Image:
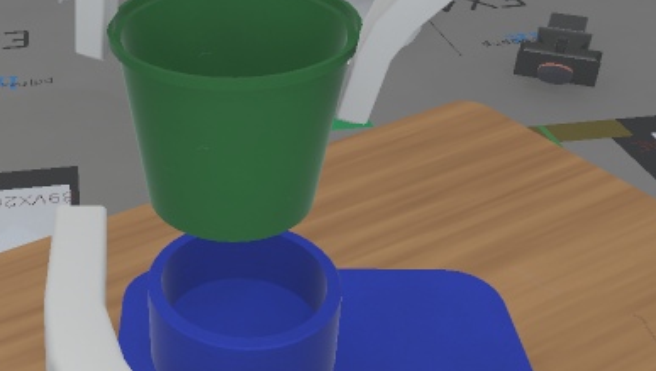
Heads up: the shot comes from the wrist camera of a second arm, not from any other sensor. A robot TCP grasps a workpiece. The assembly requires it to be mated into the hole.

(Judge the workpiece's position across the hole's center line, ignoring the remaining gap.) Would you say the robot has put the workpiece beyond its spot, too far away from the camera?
Yes

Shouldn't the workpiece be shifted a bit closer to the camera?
Yes

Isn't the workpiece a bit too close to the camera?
No

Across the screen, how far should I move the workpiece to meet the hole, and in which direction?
3 mm to the right

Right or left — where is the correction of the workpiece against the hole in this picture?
Right
